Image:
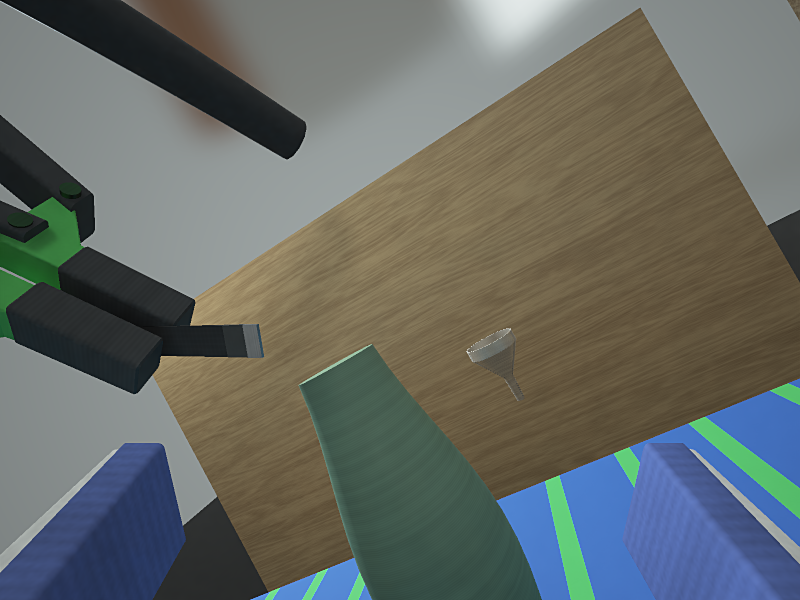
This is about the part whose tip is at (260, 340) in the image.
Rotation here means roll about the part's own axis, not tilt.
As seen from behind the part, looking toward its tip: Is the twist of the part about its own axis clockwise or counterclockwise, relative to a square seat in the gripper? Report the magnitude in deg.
32 degrees counterclockwise
